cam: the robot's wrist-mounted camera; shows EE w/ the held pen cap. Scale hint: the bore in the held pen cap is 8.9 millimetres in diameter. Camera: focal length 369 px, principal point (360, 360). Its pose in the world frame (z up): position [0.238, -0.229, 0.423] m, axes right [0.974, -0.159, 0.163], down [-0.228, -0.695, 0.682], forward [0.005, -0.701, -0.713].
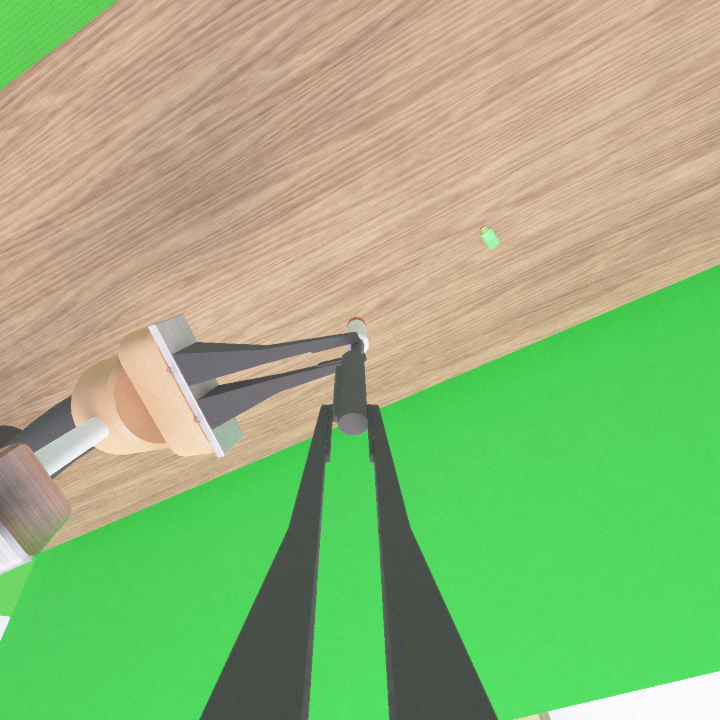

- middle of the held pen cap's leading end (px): (352, 360)
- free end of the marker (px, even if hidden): (357, 353)
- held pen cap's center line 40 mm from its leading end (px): (353, 415)
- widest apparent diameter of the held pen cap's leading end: 23 px
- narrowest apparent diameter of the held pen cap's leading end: 20 px
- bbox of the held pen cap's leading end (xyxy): [340, 350, 364, 370]
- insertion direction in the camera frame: [-0.02, -0.30, 0.96]
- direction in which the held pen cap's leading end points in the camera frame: [-0.02, -0.53, 0.85]
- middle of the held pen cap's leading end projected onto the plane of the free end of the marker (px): (352, 358)
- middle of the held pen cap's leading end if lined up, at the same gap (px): (357, 355)
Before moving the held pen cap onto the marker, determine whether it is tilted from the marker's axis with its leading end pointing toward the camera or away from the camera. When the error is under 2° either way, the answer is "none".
toward
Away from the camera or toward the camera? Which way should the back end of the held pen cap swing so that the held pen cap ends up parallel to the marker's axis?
toward
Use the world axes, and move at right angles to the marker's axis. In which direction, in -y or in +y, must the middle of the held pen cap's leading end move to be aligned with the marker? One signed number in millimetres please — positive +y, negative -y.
2
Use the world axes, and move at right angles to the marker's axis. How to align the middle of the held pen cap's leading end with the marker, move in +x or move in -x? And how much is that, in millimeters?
+x, 3 mm
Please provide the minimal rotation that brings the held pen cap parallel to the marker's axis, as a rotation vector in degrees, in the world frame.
[-15, 2, -2]
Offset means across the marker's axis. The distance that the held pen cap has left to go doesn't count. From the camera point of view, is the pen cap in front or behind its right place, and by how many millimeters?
Behind, 2 mm
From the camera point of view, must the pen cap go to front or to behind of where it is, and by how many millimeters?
To front, 2 mm
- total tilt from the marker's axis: 15°
